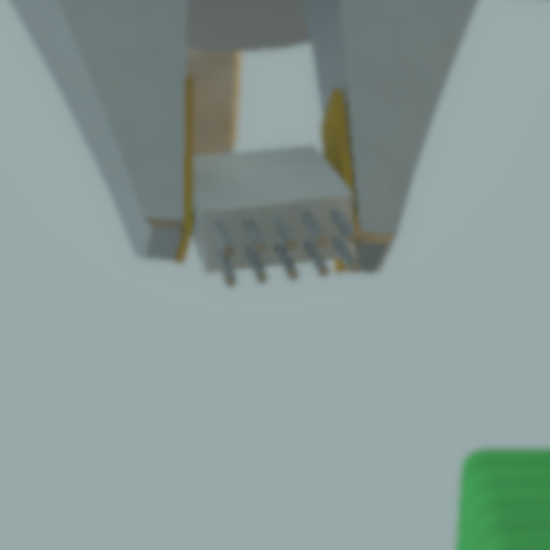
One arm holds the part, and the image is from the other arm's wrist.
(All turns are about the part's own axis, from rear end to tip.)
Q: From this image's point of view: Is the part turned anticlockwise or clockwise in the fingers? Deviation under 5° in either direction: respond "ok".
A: anticlockwise

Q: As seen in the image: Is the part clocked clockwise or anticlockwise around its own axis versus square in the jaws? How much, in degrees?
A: anticlockwise, 10.0°
